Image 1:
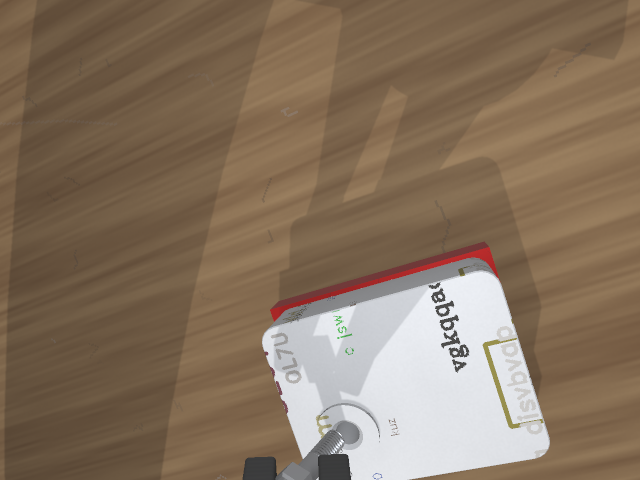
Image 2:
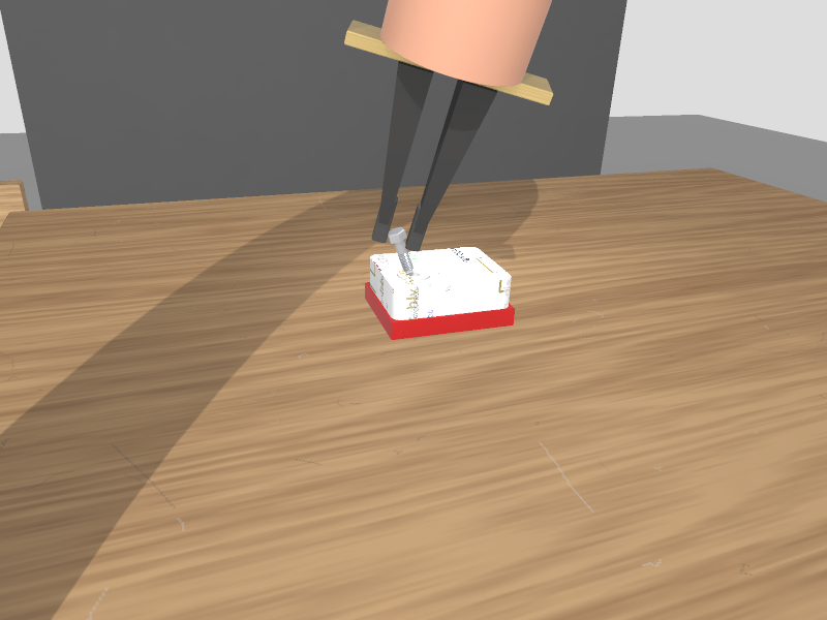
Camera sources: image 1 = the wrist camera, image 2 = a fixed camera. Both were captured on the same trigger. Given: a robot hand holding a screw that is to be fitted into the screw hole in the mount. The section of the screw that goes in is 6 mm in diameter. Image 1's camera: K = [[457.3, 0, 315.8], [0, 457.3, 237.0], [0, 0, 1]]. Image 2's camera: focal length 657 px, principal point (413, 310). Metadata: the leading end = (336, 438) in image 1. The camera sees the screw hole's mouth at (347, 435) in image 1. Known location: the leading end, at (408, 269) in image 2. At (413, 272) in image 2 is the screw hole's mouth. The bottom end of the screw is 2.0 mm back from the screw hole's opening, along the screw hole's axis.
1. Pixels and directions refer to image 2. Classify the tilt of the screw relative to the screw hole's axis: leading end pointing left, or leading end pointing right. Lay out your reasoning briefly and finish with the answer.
Leading end at (408, 269)
20 mm back along its center line: (397, 237)
If it were straight, that would be at (409, 234)
The difference has a component of 12.4 px left
At about 1.87 px/mm, that's 12.4 / 1.87 = 6.6 mm
Its back end leans asin(6.6 / 20) = 19° that way, so its leading end points right
So: Right
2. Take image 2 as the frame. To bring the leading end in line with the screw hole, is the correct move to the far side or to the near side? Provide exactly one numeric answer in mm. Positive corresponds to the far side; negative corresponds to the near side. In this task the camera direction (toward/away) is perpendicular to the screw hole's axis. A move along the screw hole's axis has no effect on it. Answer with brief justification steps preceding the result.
Image 2: leading end at (408, 269), screw hole at (413, 272)
Image 1: leading end at (336, 438), screw hole at (347, 435)
Let g be the gap along the axis, d the offset away from image 2's camera, and s the offset to the right in image 2
s ≈ -2.9 mm
In image 2 it looks 1.8 mm out along the axis: 0.93 g + 0.37 d = 1.8
In image 1 it looks 1.8 mm out along the axis: 0.54 g - 0.81 d - 0.2 s = 1.8
Solving: g = 2.0 mm, d = -0.2 mm
So: 0.2
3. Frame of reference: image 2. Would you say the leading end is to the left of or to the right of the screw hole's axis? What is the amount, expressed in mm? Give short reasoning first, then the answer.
Leading end at (408, 269), screw hole at (413, 272)
Gap along the axis ≈ 2.0 mm
Pushed straight in, it lands at (408, 272)
Its miss has a component of 5.3 px left
Scale that way ≈ 1.82 px/mm
Offset = 5.3 / 1.82 = 2.9 mm
So: Left, 2.9 mm
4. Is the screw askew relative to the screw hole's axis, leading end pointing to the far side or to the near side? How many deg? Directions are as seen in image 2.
Far side, 5 degrees
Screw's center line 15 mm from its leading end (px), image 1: (307, 471)
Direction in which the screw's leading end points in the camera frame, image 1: [0.53, -0.21, 0.82]
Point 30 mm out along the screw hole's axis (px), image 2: (415, 220)
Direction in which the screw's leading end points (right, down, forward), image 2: [0.30, 0.83, 0.47]
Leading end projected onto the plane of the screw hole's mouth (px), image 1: (337, 434)
